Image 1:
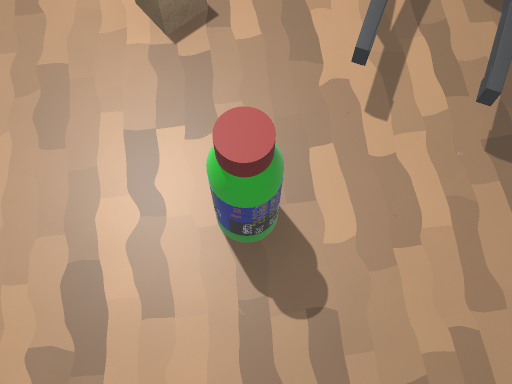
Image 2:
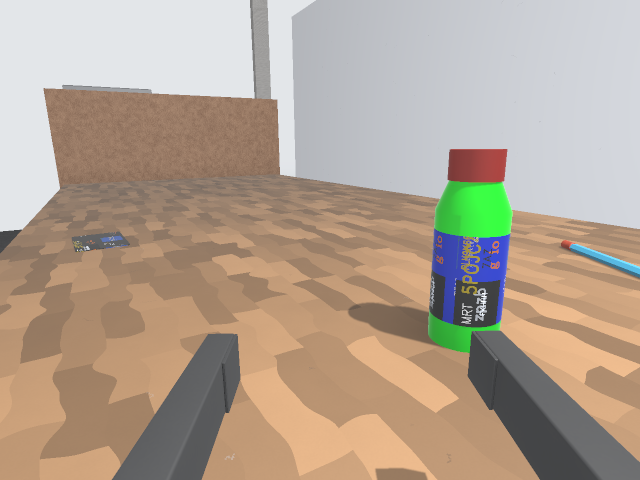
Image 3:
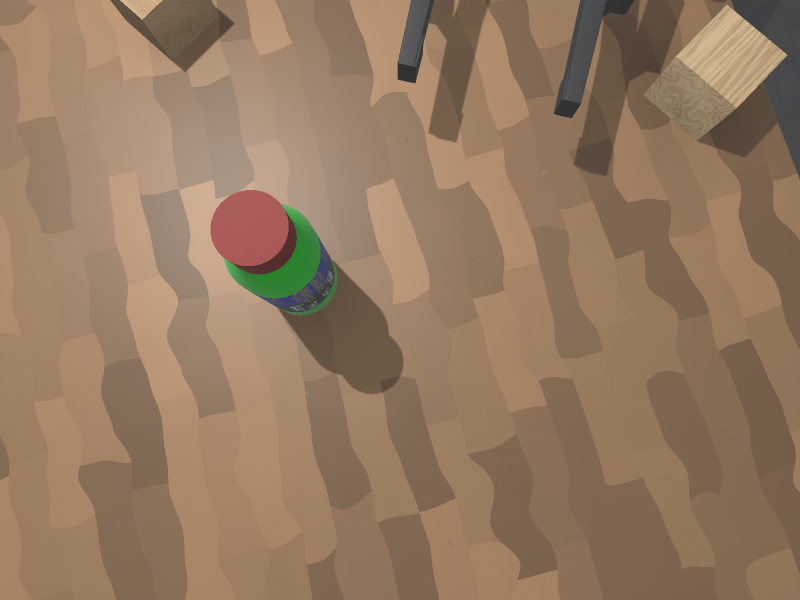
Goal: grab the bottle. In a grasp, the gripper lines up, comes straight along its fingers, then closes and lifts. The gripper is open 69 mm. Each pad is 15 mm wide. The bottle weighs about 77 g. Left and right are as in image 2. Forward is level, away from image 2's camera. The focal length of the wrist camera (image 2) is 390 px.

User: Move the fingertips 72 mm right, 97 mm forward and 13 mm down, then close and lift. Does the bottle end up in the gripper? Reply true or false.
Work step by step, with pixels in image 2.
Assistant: Open fingertips: [407, 282] and [532, 281]
Their height above the table: 35 mm
Way in: clear.
The fingers overlap it by 14 mm from their tips.
Width at the pads: 36 mm
Once gripped, the pads press on it about 20° from head-on.
Weight: about 77 g
Center of mass: [468, 257]
The pads can hold that.
Answer: true
